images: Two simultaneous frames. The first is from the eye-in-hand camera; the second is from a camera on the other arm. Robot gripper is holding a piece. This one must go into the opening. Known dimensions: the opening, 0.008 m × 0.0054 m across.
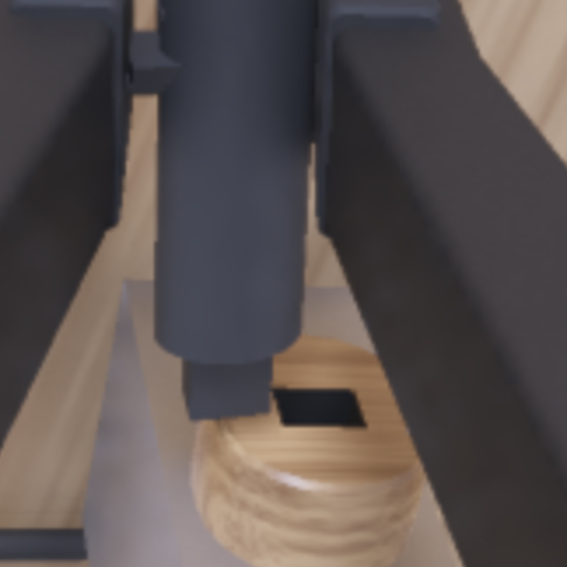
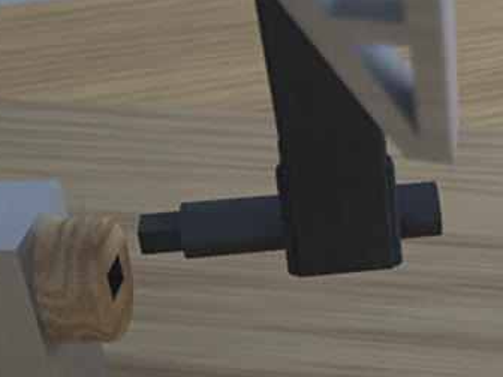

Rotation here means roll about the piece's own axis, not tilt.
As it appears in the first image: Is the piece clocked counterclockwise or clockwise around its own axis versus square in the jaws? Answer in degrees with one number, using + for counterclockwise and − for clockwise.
11

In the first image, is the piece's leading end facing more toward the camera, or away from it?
away
